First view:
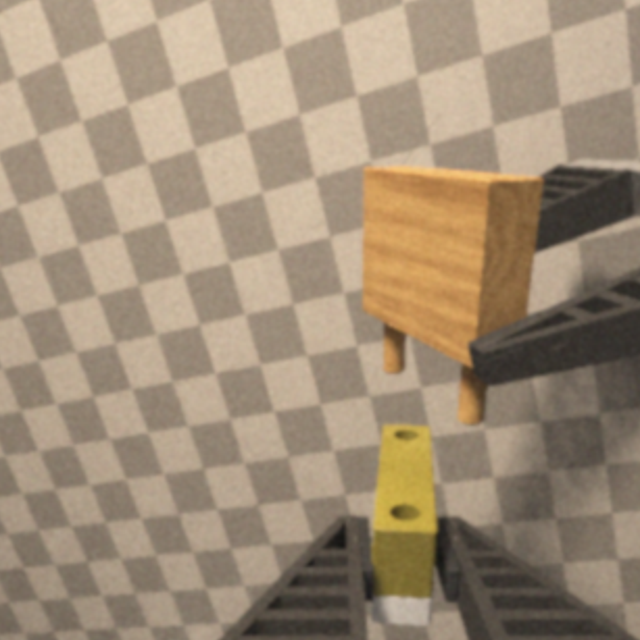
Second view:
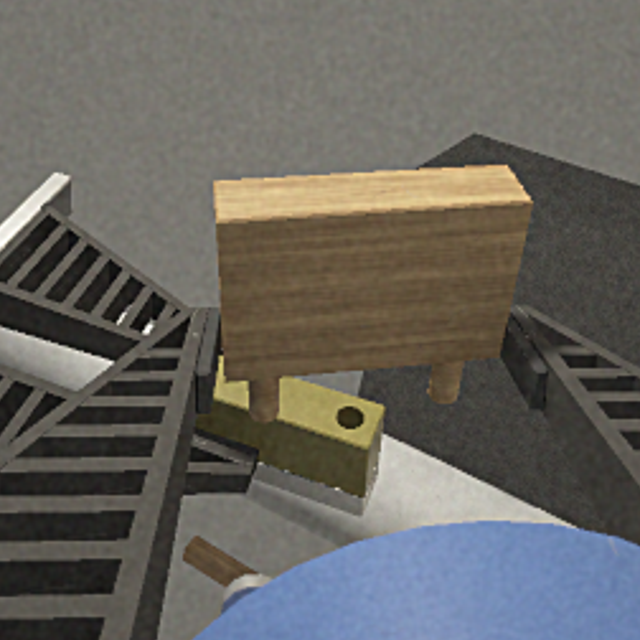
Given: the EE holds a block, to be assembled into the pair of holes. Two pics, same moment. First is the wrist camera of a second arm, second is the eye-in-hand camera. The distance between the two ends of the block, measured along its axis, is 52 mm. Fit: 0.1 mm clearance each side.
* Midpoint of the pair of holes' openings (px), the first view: (406, 469)
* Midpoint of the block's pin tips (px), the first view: (428, 393)
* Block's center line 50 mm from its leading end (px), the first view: (440, 180)
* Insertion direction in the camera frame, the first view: [0.00, 0.91, 0.42]
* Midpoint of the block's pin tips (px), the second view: (354, 403)
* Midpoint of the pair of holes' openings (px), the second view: (272, 392)
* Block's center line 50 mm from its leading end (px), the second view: (370, 199)
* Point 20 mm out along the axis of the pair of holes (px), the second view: (271, 326)
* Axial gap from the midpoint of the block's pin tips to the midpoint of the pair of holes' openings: 10.6 mm
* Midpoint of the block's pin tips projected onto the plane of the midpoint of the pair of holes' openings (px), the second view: (352, 438)
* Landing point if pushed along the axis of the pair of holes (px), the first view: (426, 432)
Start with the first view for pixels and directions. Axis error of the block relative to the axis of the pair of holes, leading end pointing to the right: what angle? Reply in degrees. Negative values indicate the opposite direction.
0
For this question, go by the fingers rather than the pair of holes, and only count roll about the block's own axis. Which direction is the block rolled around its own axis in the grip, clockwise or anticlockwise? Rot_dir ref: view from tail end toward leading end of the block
Anticlockwise
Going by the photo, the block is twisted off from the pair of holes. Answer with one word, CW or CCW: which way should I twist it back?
CW
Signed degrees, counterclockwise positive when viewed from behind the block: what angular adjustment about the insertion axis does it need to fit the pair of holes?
-30
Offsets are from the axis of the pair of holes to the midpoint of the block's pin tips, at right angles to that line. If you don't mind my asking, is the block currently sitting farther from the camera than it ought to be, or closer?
farther
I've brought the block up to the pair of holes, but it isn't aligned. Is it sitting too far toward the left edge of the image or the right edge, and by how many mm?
The right edge, 4.5 mm
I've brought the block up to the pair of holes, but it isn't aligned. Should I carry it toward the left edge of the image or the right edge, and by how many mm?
The left edge, 4.5 mm
